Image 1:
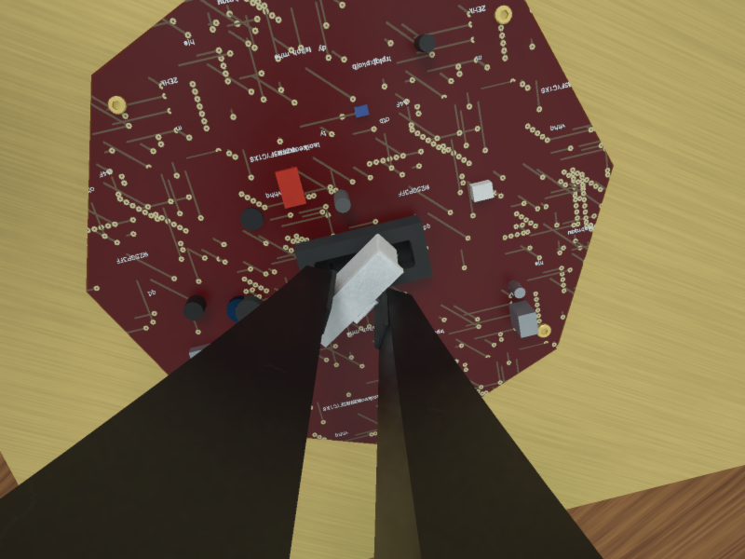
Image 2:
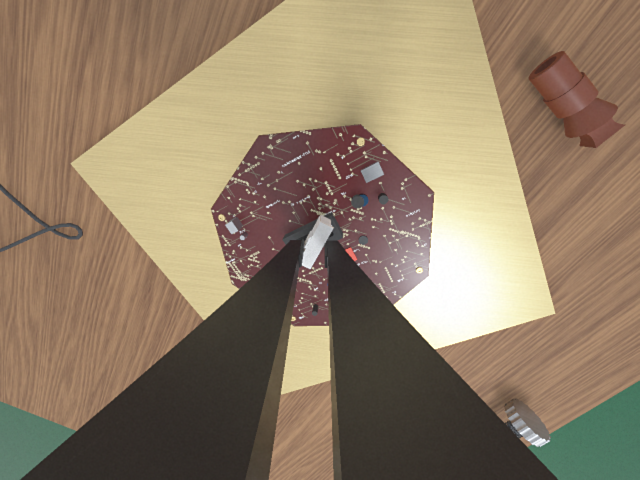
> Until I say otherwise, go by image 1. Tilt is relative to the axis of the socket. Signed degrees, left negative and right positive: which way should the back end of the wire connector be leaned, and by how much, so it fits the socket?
+5.8°
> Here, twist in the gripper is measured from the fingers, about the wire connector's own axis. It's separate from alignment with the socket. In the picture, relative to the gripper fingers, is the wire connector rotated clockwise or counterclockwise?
It's rotated clockwise.
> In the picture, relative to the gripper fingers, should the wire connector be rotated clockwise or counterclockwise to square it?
It should be rotated counterclockwise.
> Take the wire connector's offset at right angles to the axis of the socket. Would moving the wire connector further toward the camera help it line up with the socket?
Yes
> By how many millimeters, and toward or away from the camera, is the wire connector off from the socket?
1.4 mm away from the camera.
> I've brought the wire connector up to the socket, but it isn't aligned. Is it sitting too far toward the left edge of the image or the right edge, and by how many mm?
The left edge, 3.3 mm
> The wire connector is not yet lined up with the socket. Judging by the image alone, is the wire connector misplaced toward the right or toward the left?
Toward the left
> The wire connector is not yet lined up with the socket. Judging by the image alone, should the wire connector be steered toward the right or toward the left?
Toward the right
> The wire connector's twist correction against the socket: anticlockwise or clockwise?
The twist correction is clockwise.
